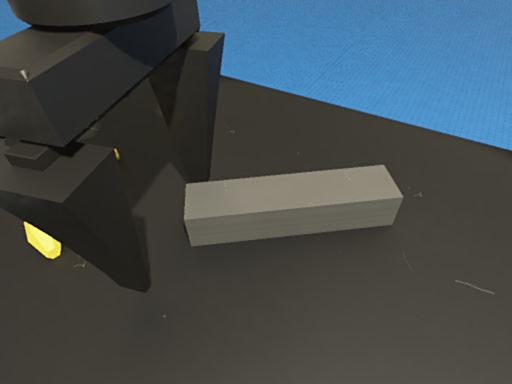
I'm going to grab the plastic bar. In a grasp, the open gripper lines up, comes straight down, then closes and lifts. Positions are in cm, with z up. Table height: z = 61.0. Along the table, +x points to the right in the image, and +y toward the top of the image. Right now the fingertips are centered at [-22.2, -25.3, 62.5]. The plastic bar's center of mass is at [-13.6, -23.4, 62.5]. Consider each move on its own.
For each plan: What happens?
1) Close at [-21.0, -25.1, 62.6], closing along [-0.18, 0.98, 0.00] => It's held firmly, and lifts cleanly.
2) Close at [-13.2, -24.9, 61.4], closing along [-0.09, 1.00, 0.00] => It's held firmly, and lifts cleanly.
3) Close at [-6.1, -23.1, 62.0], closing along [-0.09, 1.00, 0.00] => It's held firmly, and lifts cleanly.
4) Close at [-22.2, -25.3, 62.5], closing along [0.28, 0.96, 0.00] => A finger catches its edge, and pushes it aside.
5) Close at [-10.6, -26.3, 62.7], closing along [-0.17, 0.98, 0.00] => A finger hits the plastic bar on the way in.
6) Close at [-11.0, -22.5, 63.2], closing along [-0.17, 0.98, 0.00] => It's held firmly, and lifts cleanly.
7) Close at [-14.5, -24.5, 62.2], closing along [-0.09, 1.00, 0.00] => It's held firmly, and lifts cleanly.
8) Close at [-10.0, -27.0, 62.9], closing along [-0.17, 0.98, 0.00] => A finger hits the plastic bar on the way in.
